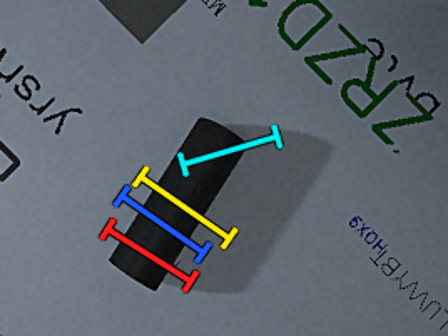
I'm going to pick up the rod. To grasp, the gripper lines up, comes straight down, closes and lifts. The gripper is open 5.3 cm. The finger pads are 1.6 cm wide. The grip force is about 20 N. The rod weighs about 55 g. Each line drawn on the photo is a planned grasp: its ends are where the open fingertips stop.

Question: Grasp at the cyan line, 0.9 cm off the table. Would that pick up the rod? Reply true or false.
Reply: false
